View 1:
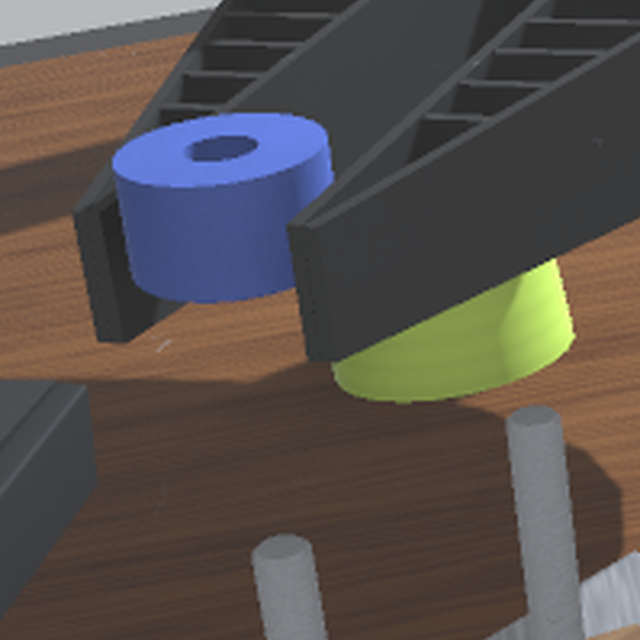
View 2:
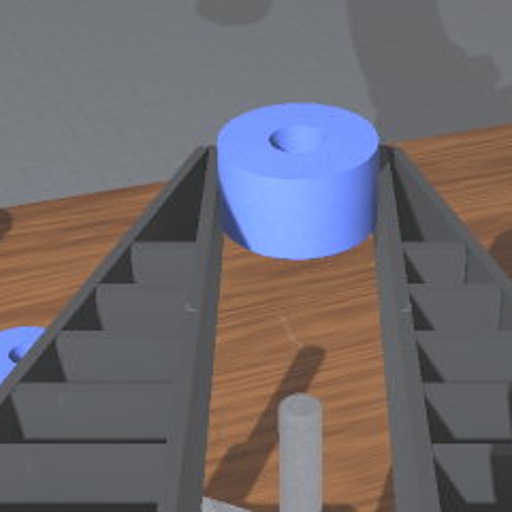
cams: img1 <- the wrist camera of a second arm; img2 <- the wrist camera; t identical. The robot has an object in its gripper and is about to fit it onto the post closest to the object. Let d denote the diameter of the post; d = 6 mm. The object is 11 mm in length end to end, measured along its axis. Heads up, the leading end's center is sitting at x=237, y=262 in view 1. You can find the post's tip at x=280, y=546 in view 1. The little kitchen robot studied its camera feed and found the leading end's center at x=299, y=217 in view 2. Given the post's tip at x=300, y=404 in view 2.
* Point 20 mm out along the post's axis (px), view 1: x=248, y=364
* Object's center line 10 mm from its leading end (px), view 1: x=222, y=160
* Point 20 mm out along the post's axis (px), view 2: x=300, y=281
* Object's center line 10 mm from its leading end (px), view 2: x=297, y=147
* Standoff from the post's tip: 30.1 mm
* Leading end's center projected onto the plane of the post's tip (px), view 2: x=299, y=409
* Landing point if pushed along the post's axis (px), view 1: x=286, y=542

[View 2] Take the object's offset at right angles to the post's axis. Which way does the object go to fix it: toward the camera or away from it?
Away from the camera, 0.9 mm.
